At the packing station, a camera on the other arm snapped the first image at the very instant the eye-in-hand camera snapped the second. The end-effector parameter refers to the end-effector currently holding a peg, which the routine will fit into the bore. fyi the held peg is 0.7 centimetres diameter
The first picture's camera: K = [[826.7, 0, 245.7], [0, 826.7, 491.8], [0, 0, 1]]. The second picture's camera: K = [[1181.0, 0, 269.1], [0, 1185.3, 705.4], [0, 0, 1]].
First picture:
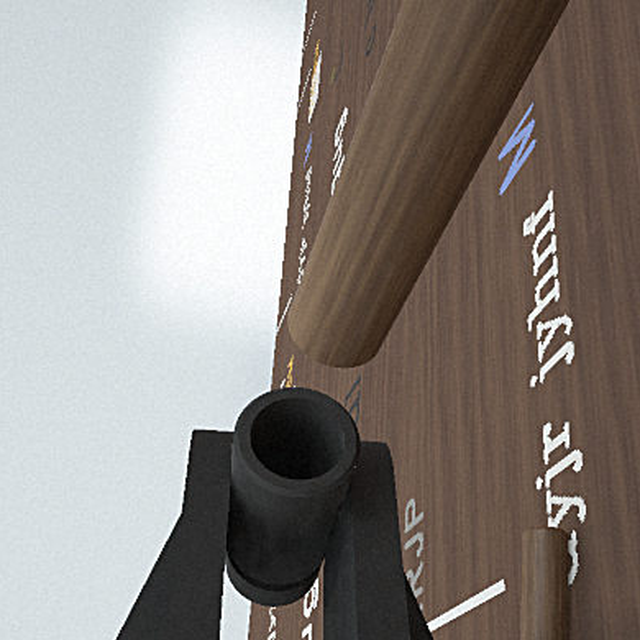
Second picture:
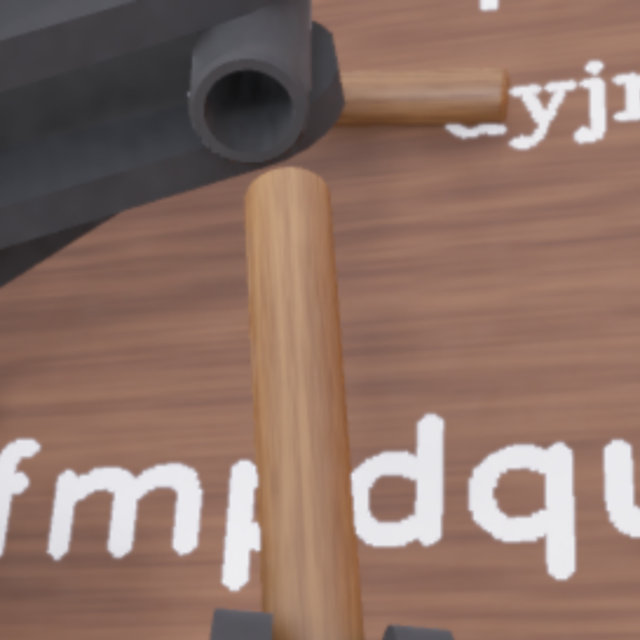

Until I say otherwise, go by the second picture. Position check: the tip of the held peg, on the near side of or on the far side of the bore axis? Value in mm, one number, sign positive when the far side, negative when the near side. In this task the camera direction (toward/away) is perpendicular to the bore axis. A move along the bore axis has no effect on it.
0.6
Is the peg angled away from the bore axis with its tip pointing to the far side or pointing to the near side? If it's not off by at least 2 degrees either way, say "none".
near side
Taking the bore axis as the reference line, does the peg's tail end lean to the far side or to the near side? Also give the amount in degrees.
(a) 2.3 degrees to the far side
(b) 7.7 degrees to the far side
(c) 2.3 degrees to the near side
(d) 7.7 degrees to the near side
b
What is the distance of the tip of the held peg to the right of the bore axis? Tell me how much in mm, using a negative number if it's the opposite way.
3.5
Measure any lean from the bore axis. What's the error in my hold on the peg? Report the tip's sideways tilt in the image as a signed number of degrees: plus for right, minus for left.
-4.3°
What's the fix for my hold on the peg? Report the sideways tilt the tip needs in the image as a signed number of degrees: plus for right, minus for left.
4.3°
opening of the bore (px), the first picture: (297, 437)
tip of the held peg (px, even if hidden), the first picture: (332, 333)
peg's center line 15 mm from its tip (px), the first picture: (409, 163)
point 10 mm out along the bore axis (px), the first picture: (312, 364)
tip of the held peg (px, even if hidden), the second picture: (287, 195)
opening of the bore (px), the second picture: (248, 112)
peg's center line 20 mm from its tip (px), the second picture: (299, 402)
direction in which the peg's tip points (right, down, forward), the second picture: [-0.04, -0.93, 0.36]
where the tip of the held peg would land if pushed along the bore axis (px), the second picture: (289, 121)
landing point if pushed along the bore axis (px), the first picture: (316, 405)
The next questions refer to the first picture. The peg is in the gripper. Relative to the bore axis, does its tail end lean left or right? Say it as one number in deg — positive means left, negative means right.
-8.1
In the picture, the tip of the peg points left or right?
left
